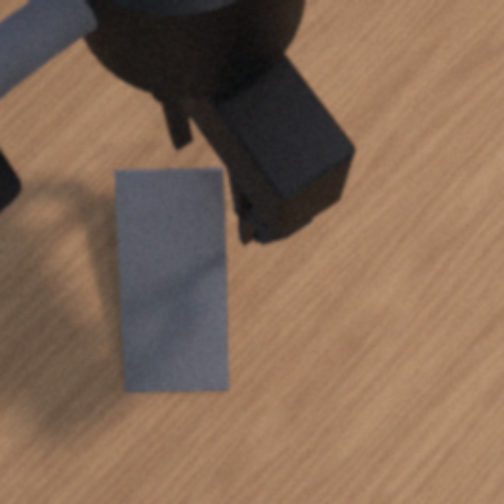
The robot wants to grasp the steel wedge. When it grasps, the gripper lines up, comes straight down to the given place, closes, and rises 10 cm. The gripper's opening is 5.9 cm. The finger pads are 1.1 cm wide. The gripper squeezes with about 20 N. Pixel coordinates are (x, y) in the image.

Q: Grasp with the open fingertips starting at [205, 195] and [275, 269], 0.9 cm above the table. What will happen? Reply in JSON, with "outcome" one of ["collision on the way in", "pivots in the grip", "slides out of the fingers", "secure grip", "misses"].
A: {"outcome": "collision on the way in"}
